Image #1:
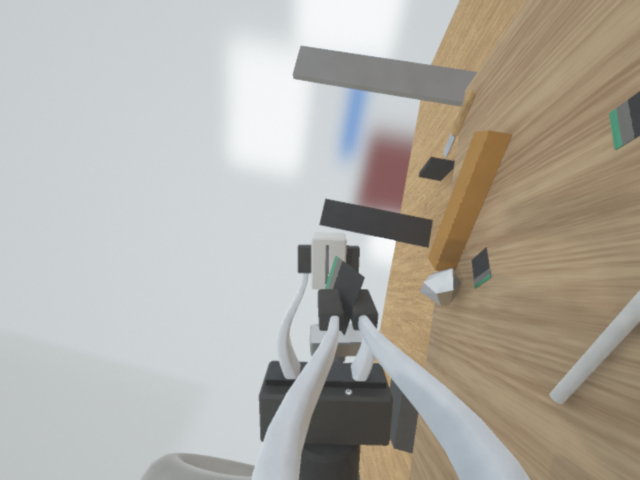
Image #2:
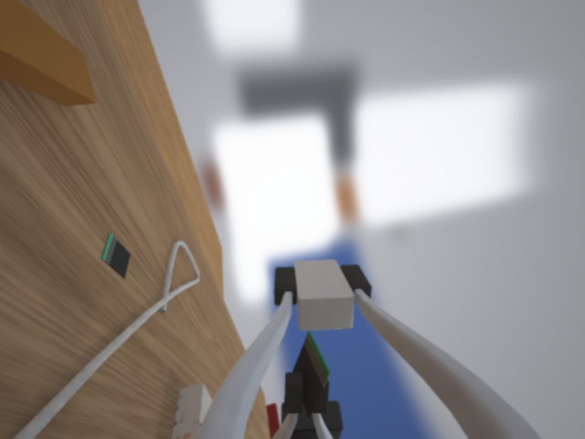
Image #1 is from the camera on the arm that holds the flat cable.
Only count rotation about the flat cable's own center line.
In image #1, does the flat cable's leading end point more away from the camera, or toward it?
Away

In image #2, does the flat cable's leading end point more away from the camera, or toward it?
Toward

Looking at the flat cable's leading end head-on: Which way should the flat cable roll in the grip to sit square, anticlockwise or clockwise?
Clockwise

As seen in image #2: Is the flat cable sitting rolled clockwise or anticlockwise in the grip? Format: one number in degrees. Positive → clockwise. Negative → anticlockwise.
-18

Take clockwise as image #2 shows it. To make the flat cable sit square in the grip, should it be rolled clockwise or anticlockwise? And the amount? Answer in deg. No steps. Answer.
Clockwise, 18°
